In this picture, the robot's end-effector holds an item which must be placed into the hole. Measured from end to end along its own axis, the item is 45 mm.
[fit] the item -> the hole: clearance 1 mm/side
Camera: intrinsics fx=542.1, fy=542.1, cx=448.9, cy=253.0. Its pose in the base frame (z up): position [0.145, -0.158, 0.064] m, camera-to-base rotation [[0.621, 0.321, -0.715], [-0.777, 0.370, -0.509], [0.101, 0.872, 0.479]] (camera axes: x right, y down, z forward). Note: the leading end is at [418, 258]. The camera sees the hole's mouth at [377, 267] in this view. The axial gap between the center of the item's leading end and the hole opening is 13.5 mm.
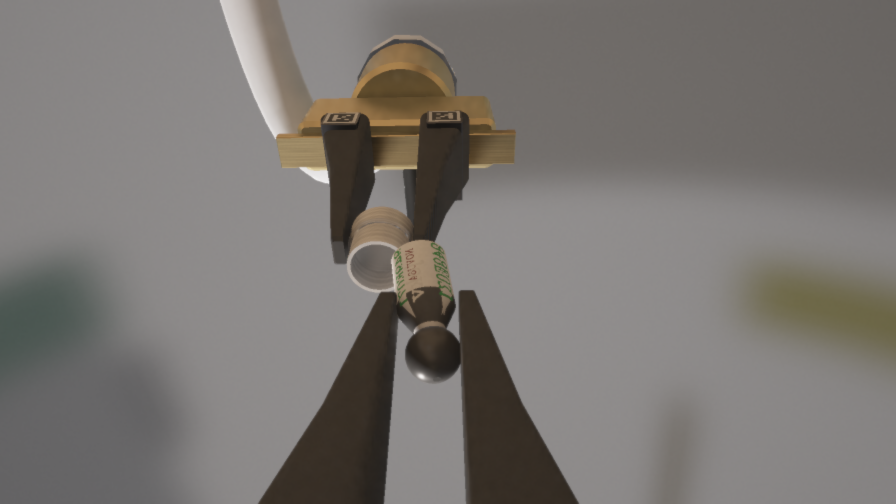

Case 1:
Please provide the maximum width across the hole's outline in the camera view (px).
55

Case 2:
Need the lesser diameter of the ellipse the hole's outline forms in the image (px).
45

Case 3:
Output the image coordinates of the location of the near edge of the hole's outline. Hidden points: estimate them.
[380, 244]

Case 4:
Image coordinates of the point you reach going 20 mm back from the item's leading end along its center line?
[426, 306]

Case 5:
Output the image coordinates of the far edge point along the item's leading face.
[415, 275]

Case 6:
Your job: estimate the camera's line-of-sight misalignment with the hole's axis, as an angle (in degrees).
34.6

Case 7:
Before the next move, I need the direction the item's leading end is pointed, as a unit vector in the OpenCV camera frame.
[-0.15, -0.72, 0.68]

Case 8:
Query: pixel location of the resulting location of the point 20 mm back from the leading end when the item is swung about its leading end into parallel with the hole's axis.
[416, 295]

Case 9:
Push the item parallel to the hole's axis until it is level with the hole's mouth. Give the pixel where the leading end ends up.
[420, 237]

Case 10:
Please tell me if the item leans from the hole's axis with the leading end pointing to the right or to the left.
Left

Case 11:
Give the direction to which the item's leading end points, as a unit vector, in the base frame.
[-0.81, -0.50, -0.31]

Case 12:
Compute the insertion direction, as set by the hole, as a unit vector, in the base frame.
[-0.78, -0.62, -0.07]

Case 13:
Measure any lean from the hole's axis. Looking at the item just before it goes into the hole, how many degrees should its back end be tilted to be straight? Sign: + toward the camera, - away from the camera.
+12.5°

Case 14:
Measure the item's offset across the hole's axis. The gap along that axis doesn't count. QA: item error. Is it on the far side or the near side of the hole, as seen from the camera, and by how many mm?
Near side, 14.8 mm

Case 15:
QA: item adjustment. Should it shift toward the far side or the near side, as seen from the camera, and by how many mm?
Far side, 14.8 mm

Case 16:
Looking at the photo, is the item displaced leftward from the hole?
No

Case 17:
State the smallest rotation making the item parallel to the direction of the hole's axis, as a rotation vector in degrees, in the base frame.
[-9, 11, 6]
